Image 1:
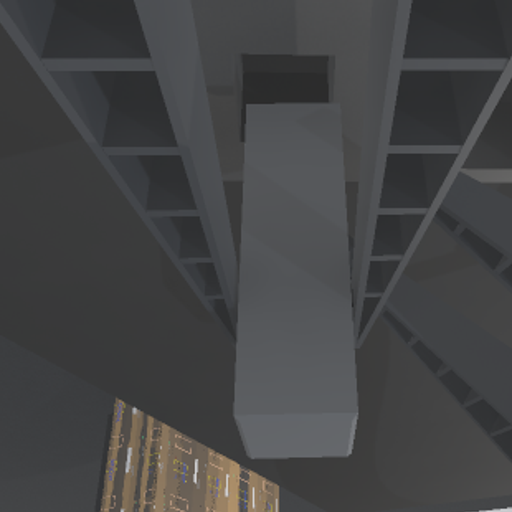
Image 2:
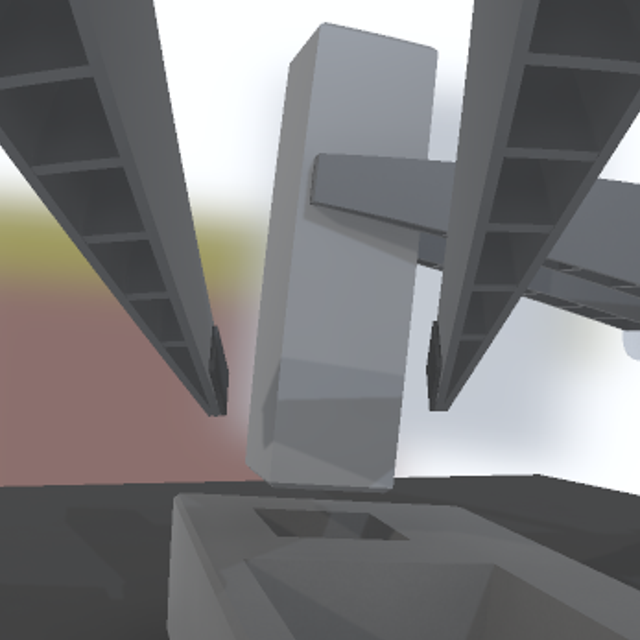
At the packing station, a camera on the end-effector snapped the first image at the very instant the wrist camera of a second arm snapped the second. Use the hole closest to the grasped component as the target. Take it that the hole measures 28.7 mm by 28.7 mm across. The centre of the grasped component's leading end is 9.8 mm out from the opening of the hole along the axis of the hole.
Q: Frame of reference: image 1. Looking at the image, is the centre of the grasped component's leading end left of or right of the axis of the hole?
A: right
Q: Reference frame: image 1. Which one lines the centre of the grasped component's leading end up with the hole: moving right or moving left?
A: left
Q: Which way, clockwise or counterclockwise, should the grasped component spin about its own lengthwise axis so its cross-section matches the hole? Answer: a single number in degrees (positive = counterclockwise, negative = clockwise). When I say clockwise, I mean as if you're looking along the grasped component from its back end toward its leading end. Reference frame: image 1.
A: -1
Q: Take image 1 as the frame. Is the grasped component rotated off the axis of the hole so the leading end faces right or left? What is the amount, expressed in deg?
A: 0°
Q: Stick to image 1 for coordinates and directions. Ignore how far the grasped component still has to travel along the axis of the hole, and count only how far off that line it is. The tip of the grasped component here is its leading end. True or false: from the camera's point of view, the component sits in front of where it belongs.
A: False
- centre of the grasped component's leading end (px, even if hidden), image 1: (295, 139)
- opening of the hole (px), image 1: (284, 101)
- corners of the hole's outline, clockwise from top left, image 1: (229, 53), (335, 55), (331, 142), (240, 141)
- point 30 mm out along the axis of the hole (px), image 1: (284, 178)
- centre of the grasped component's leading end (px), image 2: (314, 480)
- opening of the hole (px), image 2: (327, 523)
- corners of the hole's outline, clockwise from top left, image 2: (252, 507), (369, 513), (412, 540), (277, 536)
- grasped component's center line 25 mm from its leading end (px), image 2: (326, 363)
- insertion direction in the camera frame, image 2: [-0.10, 0.99, 0.14]
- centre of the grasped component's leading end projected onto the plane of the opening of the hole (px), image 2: (310, 525)
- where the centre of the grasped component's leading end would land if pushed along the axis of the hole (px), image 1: (294, 115)
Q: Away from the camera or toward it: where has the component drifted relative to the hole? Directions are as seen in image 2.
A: Toward it
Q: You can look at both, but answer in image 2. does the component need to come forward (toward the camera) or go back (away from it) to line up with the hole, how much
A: back, 4.2 mm
